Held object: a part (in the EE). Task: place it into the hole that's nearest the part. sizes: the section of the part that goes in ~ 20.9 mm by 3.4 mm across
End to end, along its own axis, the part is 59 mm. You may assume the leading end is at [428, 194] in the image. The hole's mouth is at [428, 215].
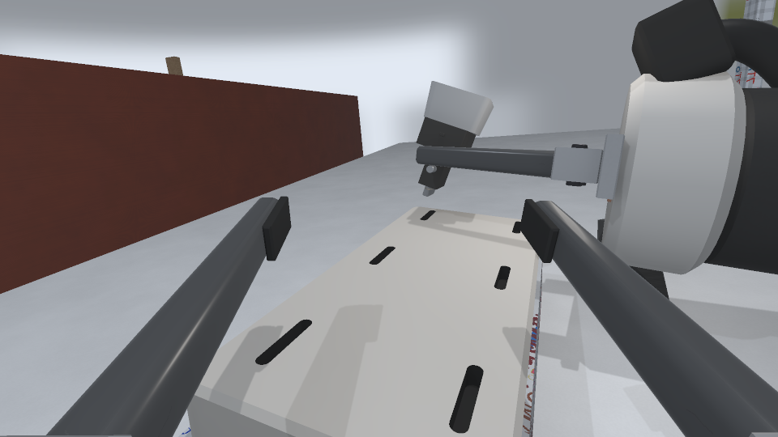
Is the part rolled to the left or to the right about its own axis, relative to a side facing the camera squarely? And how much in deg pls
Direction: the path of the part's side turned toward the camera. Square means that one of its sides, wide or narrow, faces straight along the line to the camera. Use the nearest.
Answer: left, 9 degrees
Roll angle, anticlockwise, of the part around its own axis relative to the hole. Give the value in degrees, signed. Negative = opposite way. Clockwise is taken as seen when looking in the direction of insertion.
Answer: 4
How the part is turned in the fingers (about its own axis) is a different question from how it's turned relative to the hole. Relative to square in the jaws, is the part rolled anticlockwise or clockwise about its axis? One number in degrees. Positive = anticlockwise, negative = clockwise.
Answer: 12
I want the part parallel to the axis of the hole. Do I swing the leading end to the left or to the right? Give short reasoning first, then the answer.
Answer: Leading end at [428, 194]
50 mm back along its center line: [458, 110]
If it were straight, that would be at [432, 105]
The difference has a component of 26.4 px to the right
At about 1.83 px/mm, that's 26.4 / 1.83 = 14.4 mm
Its back end leans asin(14.4 / 50) = 17° that way, so its leading end points to the left
So: right
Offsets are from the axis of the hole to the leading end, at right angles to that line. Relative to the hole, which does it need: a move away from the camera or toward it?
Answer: toward
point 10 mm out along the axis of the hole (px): [429, 198]
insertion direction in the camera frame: [-0.02, 0.95, 0.30]
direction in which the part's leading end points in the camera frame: [-0.31, 0.91, 0.26]
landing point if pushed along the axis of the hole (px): [427, 210]
